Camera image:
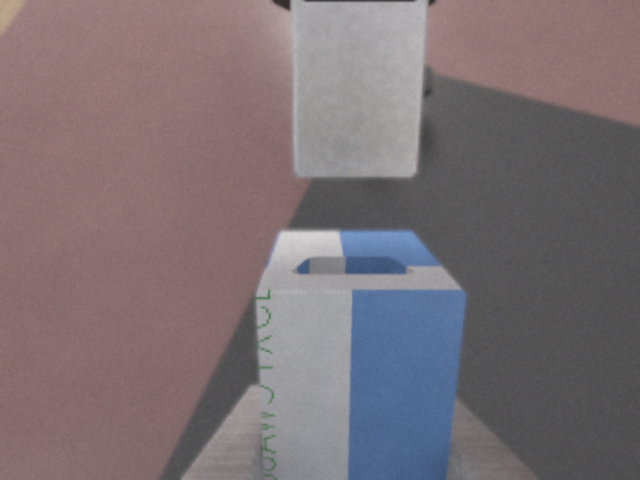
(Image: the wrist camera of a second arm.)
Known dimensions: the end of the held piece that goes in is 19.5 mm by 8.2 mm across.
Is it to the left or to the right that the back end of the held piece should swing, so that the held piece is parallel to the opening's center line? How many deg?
0°

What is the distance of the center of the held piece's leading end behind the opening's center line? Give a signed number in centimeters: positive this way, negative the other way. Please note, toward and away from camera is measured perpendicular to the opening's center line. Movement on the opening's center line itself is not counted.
0.00
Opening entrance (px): (351, 264)
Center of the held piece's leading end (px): (353, 174)
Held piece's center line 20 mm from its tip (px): (356, 42)
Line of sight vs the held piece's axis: 83°
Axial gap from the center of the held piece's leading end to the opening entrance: 1.59 cm
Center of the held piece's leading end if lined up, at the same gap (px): (353, 174)
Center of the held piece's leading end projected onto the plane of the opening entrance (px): (351, 264)
